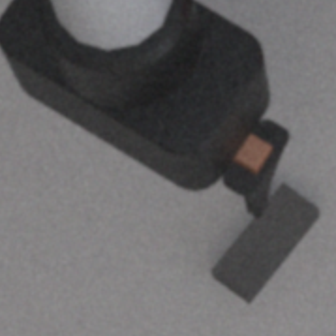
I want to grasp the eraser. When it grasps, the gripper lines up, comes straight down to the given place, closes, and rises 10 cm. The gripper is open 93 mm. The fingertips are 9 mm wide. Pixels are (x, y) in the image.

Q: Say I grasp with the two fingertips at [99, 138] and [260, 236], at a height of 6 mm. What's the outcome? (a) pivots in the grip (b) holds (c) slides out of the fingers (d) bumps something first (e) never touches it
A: d
